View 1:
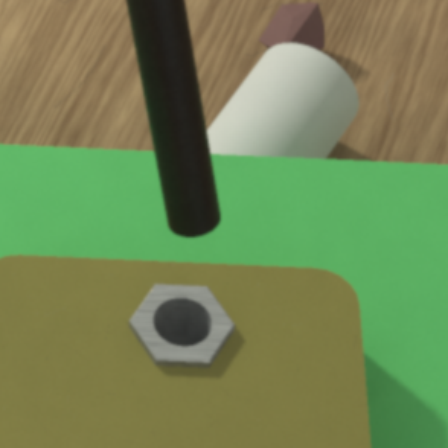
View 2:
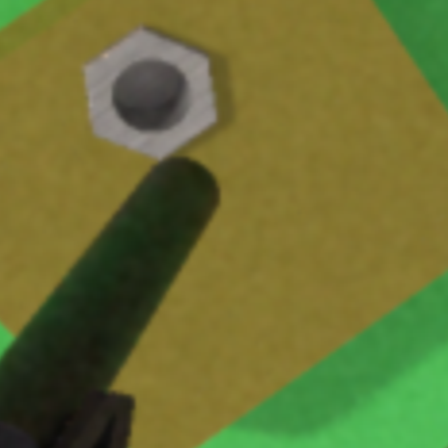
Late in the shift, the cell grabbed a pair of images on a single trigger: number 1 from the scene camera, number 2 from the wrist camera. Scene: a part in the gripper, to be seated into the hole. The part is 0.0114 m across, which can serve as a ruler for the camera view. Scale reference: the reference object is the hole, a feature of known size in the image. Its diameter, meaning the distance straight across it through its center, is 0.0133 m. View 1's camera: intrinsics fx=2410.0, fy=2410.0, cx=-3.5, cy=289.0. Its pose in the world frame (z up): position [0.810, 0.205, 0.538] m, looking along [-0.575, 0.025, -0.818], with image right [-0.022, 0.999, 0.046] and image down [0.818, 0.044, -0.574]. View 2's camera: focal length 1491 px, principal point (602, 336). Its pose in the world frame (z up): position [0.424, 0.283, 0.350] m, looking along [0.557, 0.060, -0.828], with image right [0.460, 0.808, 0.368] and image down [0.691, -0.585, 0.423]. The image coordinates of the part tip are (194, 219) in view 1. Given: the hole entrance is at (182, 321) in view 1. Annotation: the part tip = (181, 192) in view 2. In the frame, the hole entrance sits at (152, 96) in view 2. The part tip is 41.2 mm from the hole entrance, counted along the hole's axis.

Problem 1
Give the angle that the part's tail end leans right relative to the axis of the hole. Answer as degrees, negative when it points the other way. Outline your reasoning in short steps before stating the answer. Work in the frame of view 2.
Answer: Tip at (181, 192)
50 mm back along its center line: (96, 315)
If it were straight, that would be at (236, 331)
The difference has a component of 123.2 px left
At about 8.54 px/mm, that's 123.2 / 8.54 = 14.4 mm
Its tail end leans asin(14.4 / 50) = 17° that way, so its tip points right
Answer: -17
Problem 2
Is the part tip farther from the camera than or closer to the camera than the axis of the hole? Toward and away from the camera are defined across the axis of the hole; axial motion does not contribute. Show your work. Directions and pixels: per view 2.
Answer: View 2: tip at (181, 192), hole at (152, 96)
View 1: tip at (194, 219), hole at (182, 321)
Let g be the gap along the axis, d the offset away from view 2's camera, and s the offset to the right in view 2
s ≈ -1.4 mm
In view 2 it looks 14.8 mm out along the axis: 0.3 g + 0.95 d + 0.01 s = 14.8
In view 1 it looks 21.7 mm out along the axis: 0.57 g - 0.81 d - 0.09 s = 21.7
Solving: g = 41.4 mm, d = 2.5 mm
Answer: farther
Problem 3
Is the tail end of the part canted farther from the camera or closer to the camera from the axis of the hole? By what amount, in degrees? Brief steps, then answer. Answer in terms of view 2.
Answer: Tip at (181, 192)
50 mm back along its center line: (96, 315)
If it were straight, that would be at (236, 331)
The difference has a component of 53.3 px closer to the camera
At about 7.46 px/mm, that's 53.3 / 7.46 = 7.1 mm
Its tail end leans asin(7.1 / 50) = 8° that way, so its tip points farther from the camera
Answer: 8° closer
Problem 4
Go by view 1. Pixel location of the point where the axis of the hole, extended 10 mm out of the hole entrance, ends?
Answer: (187, 296)
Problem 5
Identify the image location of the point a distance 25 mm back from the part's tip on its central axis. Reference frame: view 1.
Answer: (178, 127)
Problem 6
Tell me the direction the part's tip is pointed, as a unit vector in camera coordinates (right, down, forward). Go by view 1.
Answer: [0.19, 0.73, 0.65]
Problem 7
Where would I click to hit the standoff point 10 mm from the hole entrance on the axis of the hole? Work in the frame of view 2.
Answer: (159, 113)
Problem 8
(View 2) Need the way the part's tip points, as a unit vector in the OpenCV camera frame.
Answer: [-0.06, -0.39, 0.92]
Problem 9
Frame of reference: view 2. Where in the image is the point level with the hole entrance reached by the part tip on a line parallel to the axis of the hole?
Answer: (149, 112)
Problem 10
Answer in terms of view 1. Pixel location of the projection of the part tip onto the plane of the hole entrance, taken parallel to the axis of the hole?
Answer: (173, 329)
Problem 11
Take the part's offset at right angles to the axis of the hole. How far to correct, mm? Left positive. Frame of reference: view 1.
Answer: -1.7 mm
